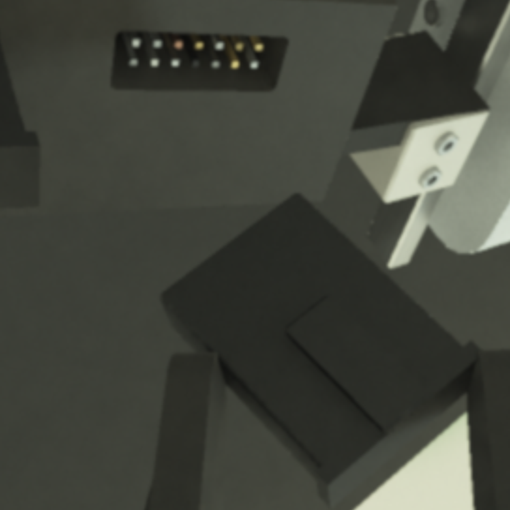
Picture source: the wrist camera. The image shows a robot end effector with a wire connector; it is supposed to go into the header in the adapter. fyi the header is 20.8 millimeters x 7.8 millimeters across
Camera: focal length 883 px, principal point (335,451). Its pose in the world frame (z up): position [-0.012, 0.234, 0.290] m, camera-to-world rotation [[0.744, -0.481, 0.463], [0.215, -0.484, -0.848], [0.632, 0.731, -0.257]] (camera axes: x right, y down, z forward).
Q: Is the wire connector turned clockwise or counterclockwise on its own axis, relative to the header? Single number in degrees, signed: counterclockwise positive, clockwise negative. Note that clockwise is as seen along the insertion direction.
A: 22

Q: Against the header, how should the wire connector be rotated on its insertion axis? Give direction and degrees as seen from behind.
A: Clockwise 22°

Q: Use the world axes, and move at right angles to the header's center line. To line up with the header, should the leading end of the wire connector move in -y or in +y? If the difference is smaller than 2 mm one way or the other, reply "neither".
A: +y

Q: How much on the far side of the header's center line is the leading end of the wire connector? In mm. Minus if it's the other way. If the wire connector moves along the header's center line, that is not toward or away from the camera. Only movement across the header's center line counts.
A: 8.1

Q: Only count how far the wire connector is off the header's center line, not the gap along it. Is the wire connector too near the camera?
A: No

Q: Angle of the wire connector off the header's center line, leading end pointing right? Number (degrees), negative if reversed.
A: -21

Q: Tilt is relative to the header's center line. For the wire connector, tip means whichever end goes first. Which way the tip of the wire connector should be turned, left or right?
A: It should be turned to the right.

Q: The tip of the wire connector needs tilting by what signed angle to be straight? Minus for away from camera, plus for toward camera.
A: -6°

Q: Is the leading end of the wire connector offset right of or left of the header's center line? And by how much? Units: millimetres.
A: Left, 4.9 mm

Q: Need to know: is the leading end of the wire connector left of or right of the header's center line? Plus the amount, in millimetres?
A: Left, 4.9 mm

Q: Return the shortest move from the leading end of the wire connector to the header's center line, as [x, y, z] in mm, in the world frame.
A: [1.4, 9.3, 0.5]

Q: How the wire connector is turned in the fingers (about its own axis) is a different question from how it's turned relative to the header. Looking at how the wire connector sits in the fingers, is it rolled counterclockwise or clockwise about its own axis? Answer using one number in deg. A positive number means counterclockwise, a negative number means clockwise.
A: 1

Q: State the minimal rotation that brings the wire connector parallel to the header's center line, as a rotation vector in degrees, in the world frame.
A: [3, -22, 1]

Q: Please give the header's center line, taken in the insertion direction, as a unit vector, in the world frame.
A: [0.34, 0.00, -0.94]
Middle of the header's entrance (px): (201,63)
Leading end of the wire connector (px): (234,259)
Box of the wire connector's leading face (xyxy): [157, 188, 303, 327]
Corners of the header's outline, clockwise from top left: (115,30), (290,36), (274,91), (109,90)
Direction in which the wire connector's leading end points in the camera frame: [-0.66, -0.69, 0.28]
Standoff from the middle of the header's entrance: 21.7 mm
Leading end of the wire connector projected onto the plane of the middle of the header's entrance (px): (183,127)
